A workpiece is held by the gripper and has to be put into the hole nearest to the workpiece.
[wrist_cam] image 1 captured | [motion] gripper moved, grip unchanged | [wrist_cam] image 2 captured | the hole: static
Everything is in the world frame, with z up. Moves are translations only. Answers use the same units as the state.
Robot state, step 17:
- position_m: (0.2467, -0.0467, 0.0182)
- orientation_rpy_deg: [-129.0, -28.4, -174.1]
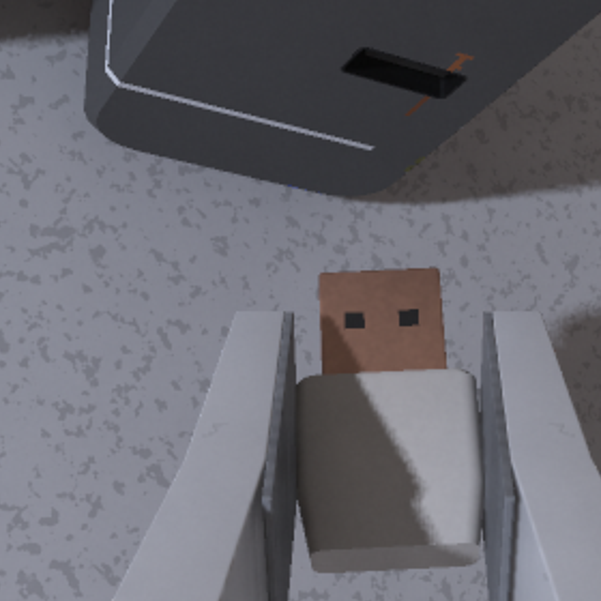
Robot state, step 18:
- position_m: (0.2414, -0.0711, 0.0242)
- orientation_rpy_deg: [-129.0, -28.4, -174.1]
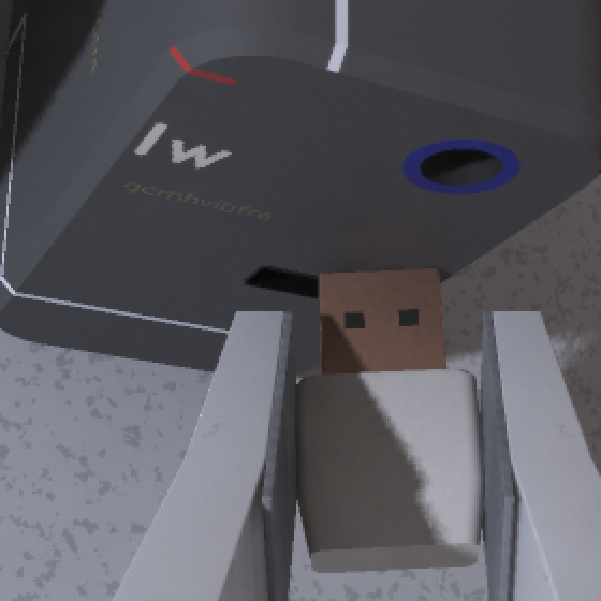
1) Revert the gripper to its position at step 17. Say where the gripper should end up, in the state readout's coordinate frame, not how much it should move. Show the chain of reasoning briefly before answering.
Now at (0.2414, -0.0711, 0.0242)
Move by (0.0053, 0.0244, -0.0060)
x: 0.2414 + 0.0053 = 0.2467
y: -0.0711 + 0.0244 = -0.0467
z: 0.0242 - 0.0060 = 0.0182
So: (0.2467, -0.0467, 0.0182)
